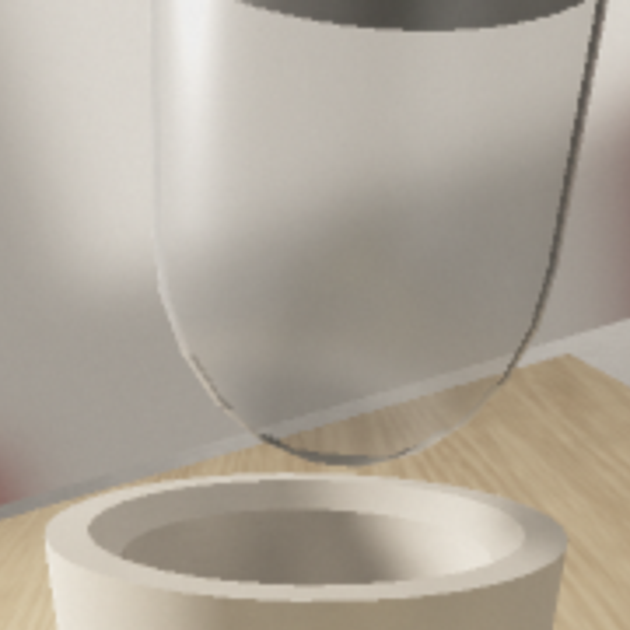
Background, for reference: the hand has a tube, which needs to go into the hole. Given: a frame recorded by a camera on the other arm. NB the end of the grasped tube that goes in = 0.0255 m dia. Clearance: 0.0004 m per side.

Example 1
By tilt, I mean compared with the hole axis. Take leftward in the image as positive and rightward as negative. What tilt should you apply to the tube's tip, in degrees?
-4°
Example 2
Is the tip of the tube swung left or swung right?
It's swung left.
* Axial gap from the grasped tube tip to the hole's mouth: 4 mm
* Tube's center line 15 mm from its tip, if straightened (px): [344, 199]
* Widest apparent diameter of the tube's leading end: 71 px
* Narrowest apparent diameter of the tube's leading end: 10 px
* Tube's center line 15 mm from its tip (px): [359, 200]
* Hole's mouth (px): [306, 521]
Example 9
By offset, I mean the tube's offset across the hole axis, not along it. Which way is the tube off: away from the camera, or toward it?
away
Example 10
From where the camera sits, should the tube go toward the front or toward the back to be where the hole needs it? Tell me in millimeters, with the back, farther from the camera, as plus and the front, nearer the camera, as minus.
-2 mm
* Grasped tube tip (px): [336, 460]
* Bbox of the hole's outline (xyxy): [118, 484, 494, 575]
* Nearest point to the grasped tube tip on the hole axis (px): [307, 466]
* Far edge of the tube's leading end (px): [336, 455]
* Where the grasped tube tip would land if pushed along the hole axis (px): [335, 514]
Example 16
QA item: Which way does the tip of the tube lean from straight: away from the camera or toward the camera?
The tip leans 2° toward the camera.
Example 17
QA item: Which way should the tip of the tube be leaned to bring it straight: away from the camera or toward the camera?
The tip should be leaned 2° away from the camera.
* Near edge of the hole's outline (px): [302, 575]
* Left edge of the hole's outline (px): [121, 518]
